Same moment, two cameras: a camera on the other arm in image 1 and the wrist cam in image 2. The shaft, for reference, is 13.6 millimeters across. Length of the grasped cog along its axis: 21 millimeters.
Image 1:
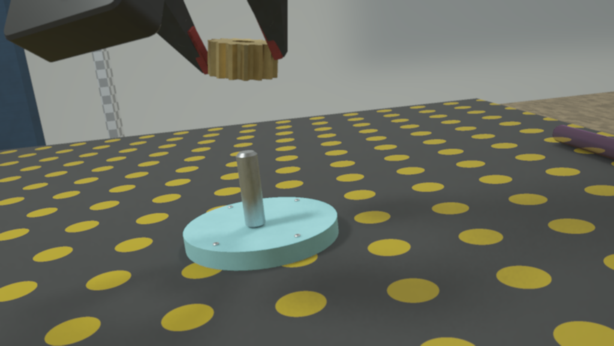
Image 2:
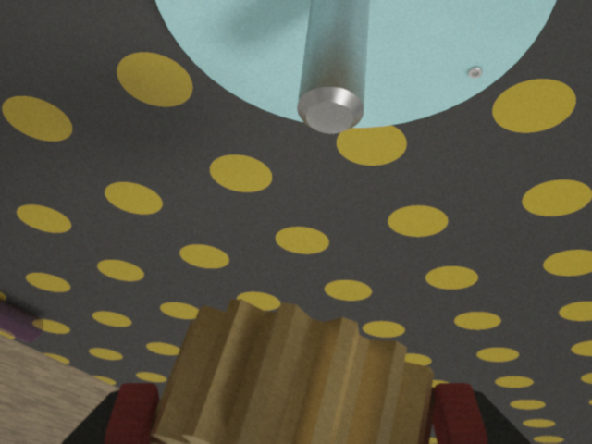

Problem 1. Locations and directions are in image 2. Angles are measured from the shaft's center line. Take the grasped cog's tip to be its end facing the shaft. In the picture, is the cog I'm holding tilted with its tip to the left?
No
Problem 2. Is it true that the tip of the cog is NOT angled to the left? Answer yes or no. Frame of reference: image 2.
yes
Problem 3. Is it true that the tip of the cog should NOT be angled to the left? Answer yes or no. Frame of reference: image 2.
no
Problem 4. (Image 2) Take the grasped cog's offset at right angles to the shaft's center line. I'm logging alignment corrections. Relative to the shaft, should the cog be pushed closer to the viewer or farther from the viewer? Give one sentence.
It should be pushed closer to the viewer.
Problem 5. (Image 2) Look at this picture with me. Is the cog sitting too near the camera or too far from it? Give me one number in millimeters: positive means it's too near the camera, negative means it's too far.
-9.3 mm
